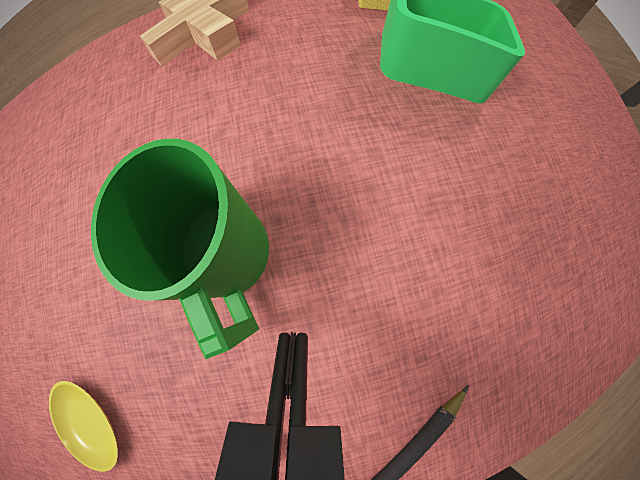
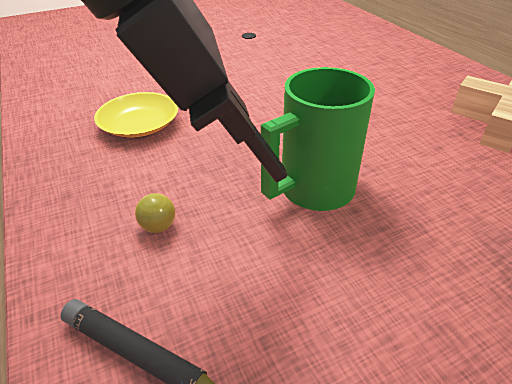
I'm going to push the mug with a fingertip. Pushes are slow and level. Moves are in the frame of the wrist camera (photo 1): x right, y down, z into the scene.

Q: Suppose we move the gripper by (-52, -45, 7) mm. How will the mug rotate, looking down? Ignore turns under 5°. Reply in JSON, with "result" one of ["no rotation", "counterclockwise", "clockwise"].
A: {"result": "no rotation"}
